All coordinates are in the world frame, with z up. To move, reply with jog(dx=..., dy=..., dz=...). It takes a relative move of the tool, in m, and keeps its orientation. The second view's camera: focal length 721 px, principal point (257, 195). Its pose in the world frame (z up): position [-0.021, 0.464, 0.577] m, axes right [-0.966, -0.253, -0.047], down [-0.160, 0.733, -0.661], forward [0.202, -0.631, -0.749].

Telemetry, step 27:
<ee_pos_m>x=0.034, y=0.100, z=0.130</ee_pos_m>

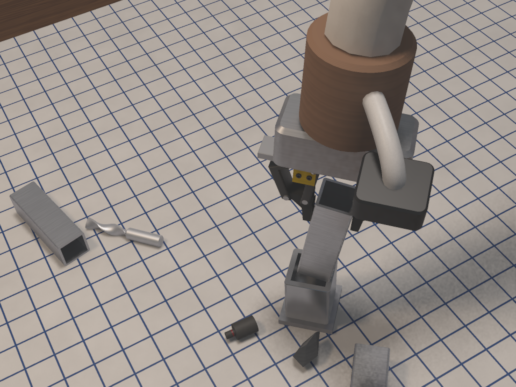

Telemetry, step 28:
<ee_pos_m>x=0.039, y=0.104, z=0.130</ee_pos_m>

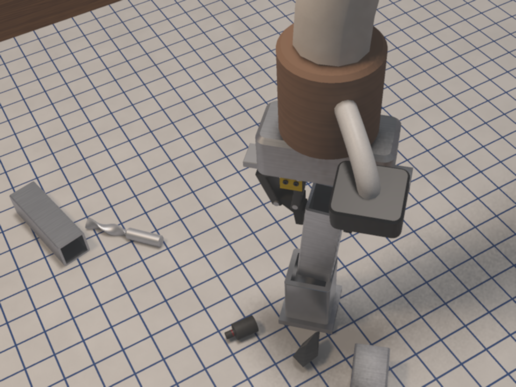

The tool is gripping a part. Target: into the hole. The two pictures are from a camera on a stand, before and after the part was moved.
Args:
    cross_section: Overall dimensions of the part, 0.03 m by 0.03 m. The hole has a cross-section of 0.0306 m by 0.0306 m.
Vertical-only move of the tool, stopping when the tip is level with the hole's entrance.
jog(dx=0.000, dy=0.000, dz=-0.002)
